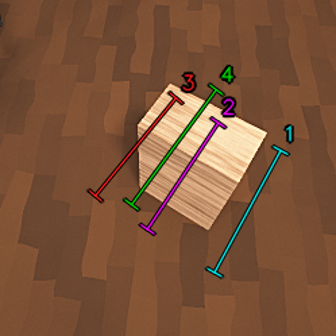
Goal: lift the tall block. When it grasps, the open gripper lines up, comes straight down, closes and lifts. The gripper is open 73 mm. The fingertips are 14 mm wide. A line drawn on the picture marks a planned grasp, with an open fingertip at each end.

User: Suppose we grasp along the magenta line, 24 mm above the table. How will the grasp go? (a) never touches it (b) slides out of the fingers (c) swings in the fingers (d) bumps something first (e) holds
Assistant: e
